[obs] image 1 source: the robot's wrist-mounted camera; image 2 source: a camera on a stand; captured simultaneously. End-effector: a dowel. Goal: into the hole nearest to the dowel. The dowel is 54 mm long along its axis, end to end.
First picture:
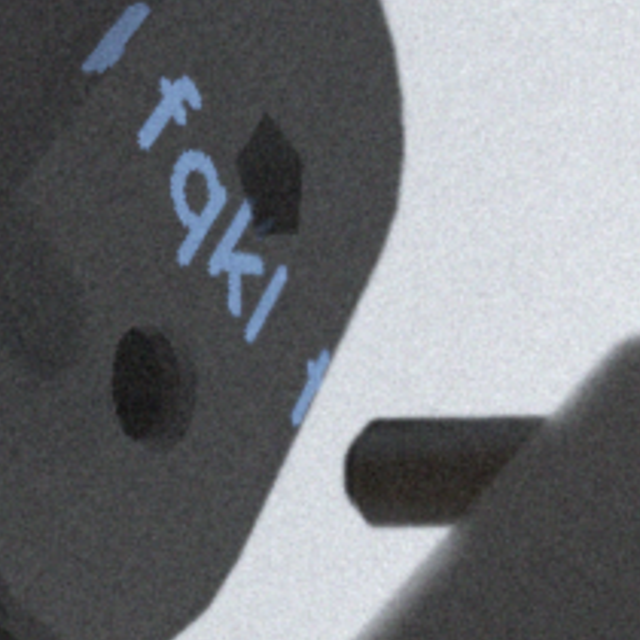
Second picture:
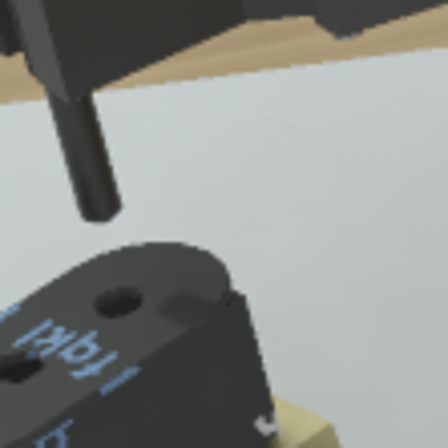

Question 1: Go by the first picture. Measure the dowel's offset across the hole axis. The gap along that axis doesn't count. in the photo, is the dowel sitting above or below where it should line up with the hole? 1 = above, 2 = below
2
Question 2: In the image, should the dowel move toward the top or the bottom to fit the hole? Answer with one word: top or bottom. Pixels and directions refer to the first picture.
top
